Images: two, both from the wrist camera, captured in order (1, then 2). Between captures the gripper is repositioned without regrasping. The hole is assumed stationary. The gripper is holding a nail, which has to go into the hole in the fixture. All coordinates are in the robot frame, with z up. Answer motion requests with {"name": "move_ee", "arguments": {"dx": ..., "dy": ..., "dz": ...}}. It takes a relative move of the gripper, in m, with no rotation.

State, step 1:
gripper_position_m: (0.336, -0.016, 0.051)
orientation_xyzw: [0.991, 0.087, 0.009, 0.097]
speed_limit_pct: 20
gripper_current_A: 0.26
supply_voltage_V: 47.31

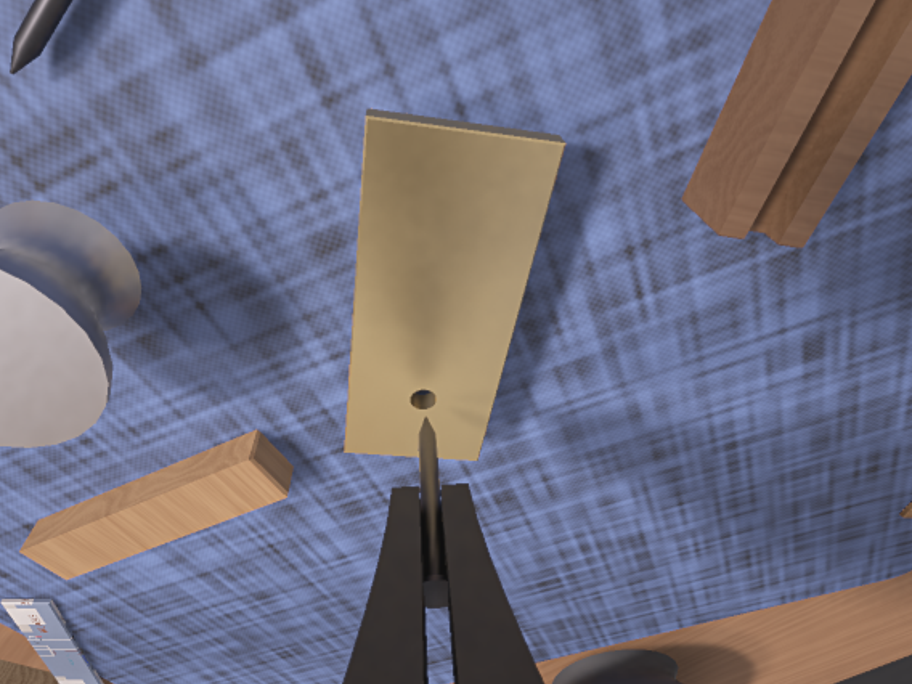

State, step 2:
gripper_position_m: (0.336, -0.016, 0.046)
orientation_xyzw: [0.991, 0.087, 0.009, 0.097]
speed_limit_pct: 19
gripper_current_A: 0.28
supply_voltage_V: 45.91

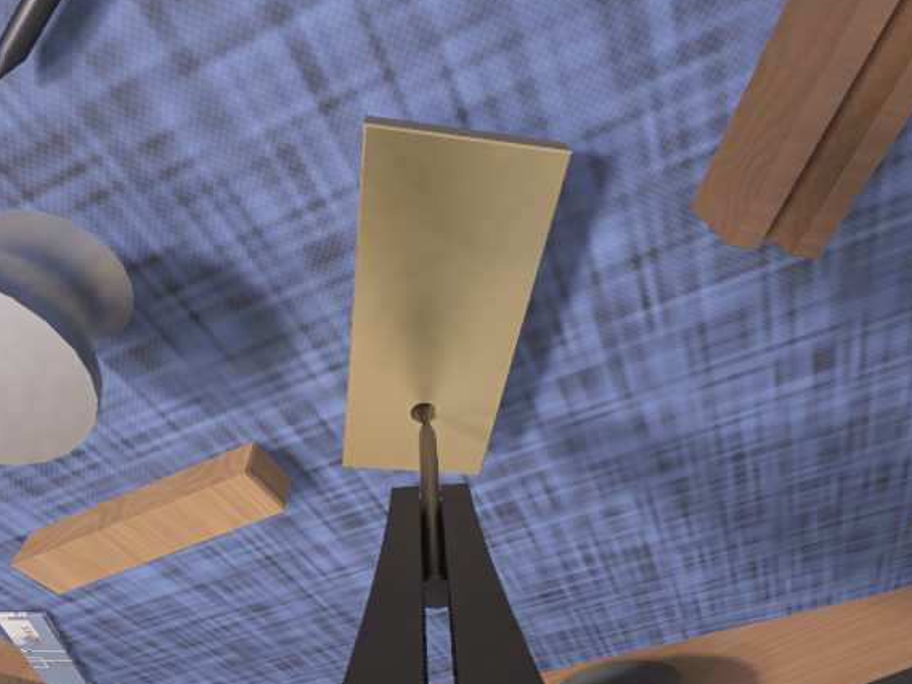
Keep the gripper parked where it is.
{"name": "move_ee", "arguments": {"dx": 0.000, "dy": 0.000, "dz": 0.000}}

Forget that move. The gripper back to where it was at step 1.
{"name": "move_ee", "arguments": {"dx": 0.000, "dy": 0.000, "dz": 0.005}}

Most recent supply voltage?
45.91 V
